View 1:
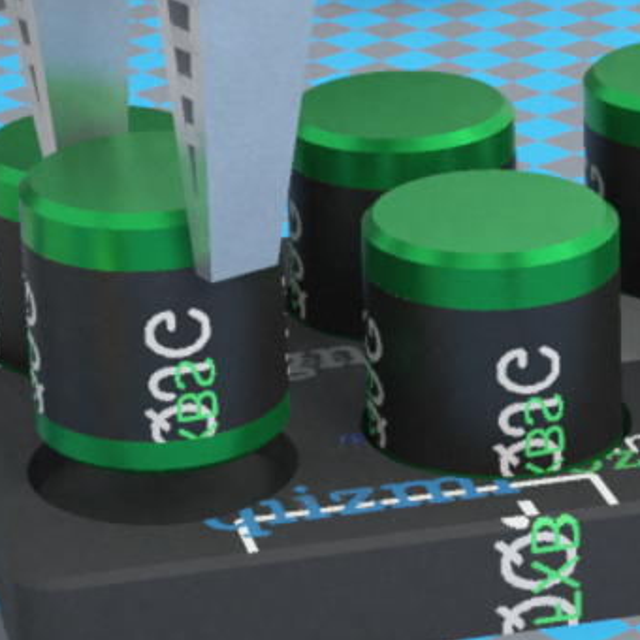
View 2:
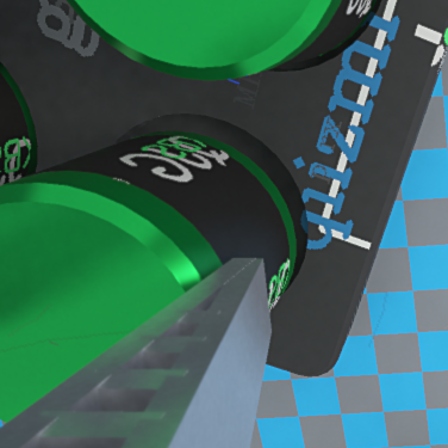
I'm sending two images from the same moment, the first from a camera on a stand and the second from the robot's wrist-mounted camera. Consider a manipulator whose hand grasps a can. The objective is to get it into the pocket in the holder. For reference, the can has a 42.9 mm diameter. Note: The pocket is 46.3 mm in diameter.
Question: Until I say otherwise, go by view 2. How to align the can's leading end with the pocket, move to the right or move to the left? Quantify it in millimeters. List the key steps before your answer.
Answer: Leading end at (194, 234), pocket at (202, 222)
Gap along the axis ≈ 7.8 mm
Pushed straight in, it lands at (208, 223)
Its miss has a component of 6.7 px to the right
Scale that way ≈ 4.58 px/mm
Offset = 6.7 / 4.58 = 1.5 mm
Answer: Left, 1.5 mm
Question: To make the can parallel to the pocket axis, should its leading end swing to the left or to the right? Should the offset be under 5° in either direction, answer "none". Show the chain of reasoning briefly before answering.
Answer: Leading end at (194, 234)
30 mm back along its center line: (120, 291)
If it were straight, that would be at (120, 291)
The difference has a component of 0.4 px to the left
At about 6.08 px/mm, that's 0.4 / 6.08 = 0.1 mm
Its rear end leans asin(0.1 / 30) = 0° that way
Answer: none
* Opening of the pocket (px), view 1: (162, 463)
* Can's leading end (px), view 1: (163, 424)
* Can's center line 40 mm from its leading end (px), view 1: (148, 202)
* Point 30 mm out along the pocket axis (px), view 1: (151, 299)
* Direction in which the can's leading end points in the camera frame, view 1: [0.07, 0.96, 0.28]
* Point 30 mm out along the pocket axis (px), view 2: (134, 273)
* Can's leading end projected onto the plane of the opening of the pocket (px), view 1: (165, 466)
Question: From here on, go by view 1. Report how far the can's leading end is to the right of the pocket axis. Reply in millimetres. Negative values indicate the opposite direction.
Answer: 0.6
